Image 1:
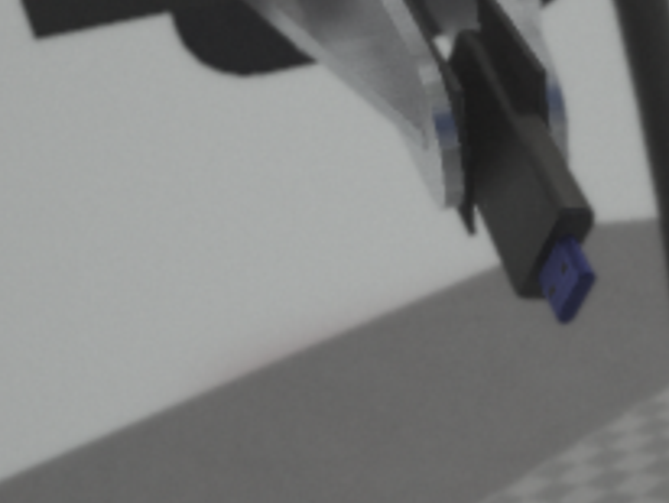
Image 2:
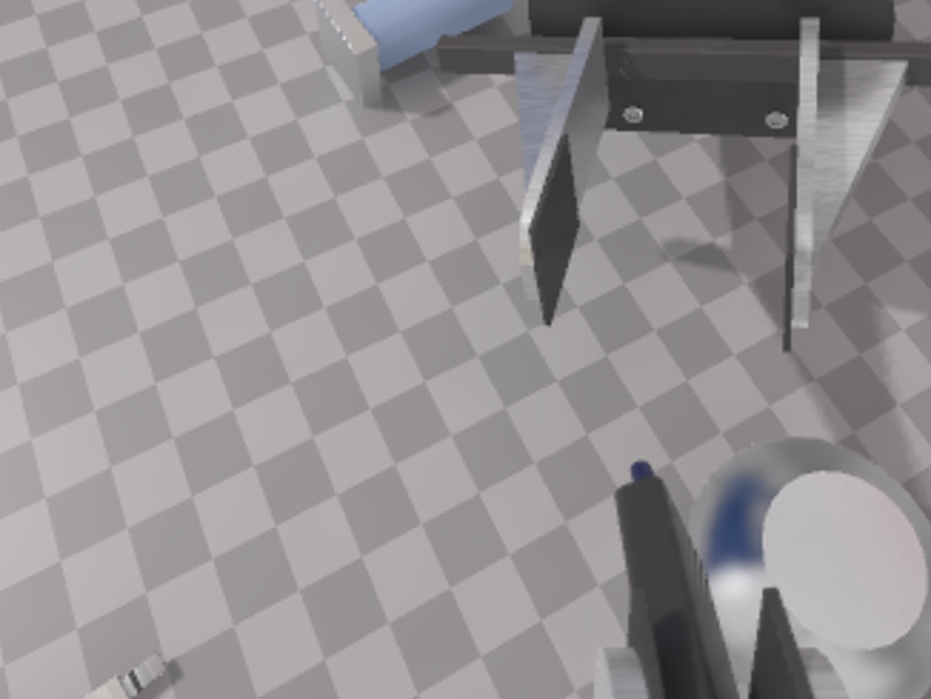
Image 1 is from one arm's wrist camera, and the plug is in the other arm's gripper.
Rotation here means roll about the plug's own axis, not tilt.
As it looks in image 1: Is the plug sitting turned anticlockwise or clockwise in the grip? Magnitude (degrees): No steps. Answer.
Clockwise, 24°
